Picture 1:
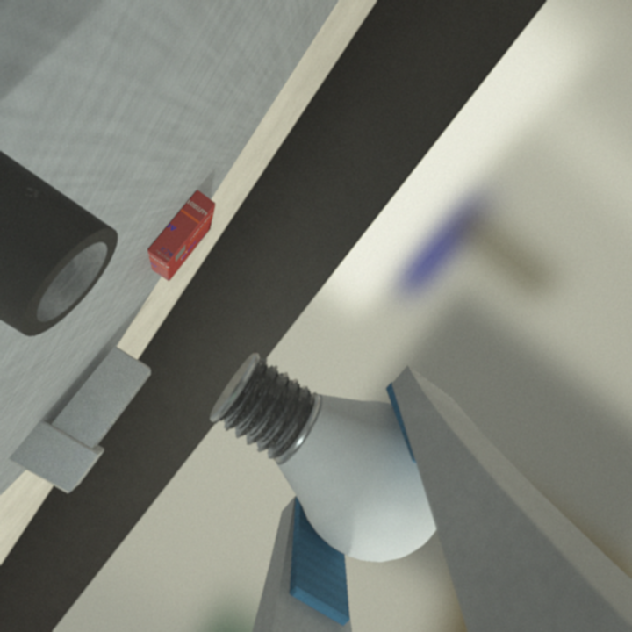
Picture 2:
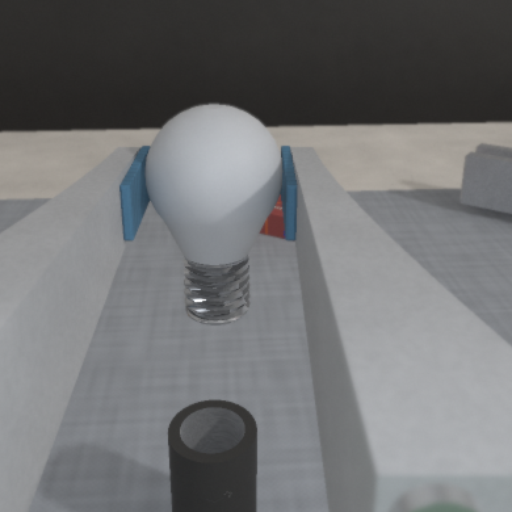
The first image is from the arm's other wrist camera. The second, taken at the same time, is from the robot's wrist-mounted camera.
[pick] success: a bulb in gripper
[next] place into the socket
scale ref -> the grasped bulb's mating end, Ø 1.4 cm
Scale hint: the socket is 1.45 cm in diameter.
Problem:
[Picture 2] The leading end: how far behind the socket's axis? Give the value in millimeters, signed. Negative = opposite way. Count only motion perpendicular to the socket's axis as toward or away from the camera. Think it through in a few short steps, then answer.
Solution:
Picture 2: leading end at (217, 309), socket at (212, 429)
Picture 1: leading end at (232, 384), socket at (74, 282)
Let g be the gap along the axis, d the offset away from picture 2's camera, and s the offset to the right in picture 2
s ≈ 1.6 mm
In picture 2 it looks 23.7 mm out along the axis: 0.75 g + 0.66 d = 23.7
In picture 1 it looks 28.5 mm out along the axis: 0.96 g + 0.25 d + 0.14 s = 28.5
Solving: g = 28.6 mm, d = 3.5 mm
So: 3.5
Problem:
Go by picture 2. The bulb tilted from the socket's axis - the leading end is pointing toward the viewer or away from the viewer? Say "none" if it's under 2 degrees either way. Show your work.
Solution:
Leading end at (217, 309)
30 mm back along its center line: (214, 175)
If it were straight, that would be at (214, 175)
The difference has a component of 0.0 px toward the viewer
At about 1.64 px/mm, that's 0.0 / 1.64 = 0.0 mm
Its rear end leans asin(0.0 / 30) = 0° that way
So: none
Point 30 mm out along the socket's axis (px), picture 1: (240, 390)
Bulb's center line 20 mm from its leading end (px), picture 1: (326, 446)
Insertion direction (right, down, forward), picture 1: [-0.80, -0.57, -0.17]
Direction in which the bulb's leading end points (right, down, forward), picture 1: [-0.80, -0.57, -0.17]
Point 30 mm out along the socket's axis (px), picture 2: (209, 311)
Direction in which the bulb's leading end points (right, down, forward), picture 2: [0.00, 0.94, 0.33]
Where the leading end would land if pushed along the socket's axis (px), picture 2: (219, 419)
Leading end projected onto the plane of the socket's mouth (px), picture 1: (80, 285)
